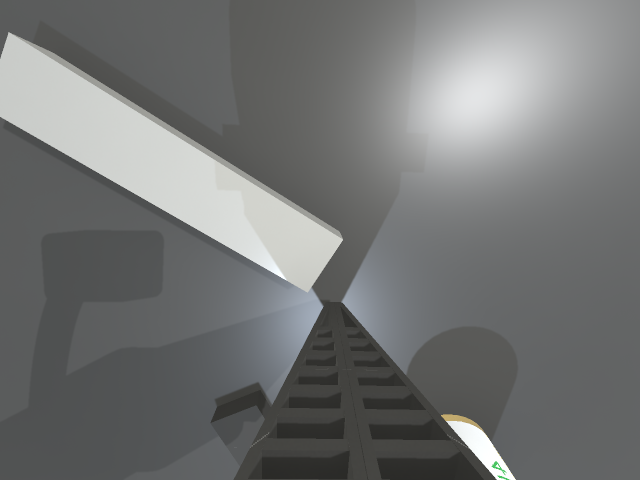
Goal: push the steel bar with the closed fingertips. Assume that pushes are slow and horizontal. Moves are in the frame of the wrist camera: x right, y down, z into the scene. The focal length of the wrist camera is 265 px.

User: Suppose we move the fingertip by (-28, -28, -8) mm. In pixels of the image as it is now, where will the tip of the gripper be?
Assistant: (281, 266)

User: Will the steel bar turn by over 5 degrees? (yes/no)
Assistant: no
